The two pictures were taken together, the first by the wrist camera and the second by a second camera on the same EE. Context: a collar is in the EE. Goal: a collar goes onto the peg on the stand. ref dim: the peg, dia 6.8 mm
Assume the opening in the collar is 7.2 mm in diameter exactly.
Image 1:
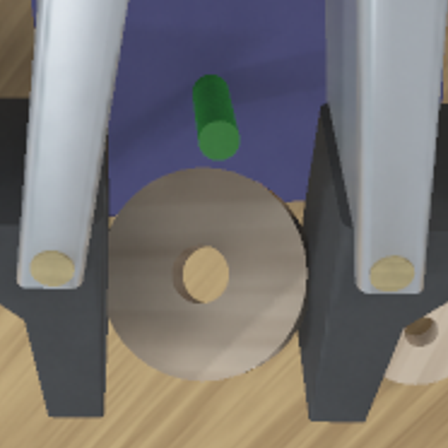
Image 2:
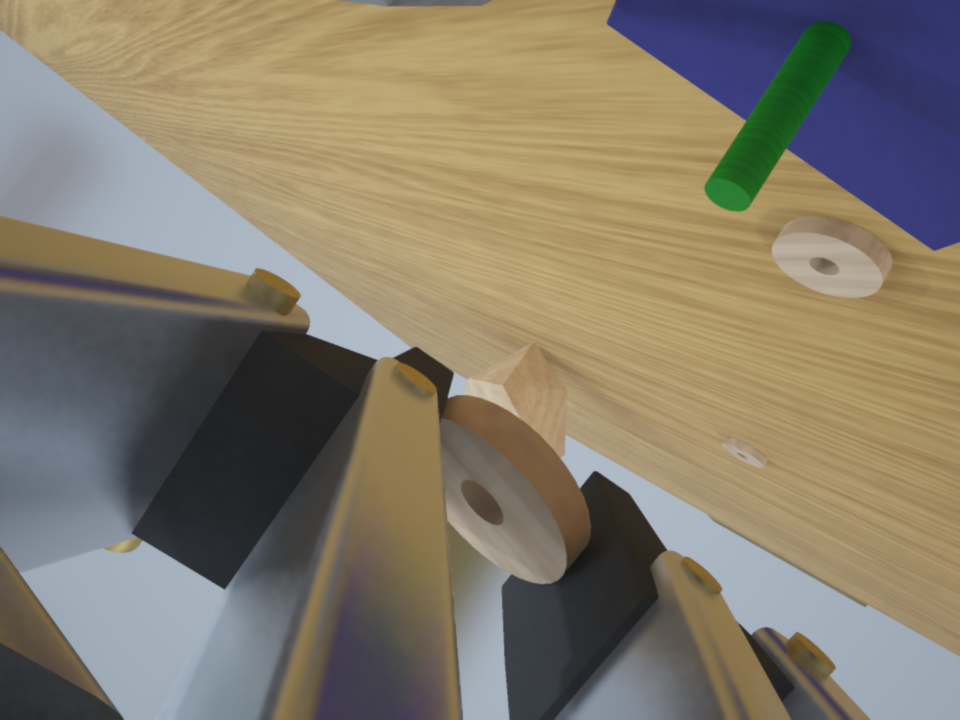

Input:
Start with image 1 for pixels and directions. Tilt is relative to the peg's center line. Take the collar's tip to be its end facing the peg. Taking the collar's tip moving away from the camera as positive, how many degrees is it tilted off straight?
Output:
28°
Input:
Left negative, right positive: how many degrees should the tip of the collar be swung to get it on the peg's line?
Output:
-13°
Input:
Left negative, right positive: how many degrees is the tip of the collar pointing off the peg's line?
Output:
13°
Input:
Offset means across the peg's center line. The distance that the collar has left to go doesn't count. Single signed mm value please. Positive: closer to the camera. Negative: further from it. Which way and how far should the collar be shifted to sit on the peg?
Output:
0.6
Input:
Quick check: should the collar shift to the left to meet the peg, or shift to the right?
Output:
It should shift to the right.
